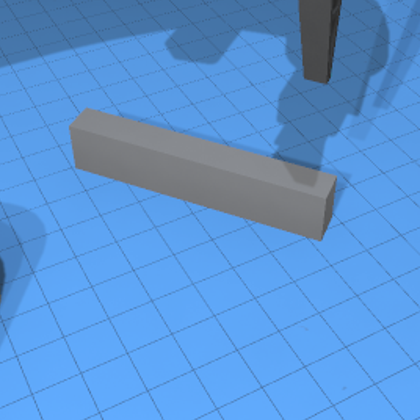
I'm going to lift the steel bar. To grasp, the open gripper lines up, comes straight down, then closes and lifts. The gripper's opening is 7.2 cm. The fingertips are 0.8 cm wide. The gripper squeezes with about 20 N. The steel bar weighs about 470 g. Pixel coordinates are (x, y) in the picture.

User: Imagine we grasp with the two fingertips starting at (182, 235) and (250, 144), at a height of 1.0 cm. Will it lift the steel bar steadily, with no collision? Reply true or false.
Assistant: true
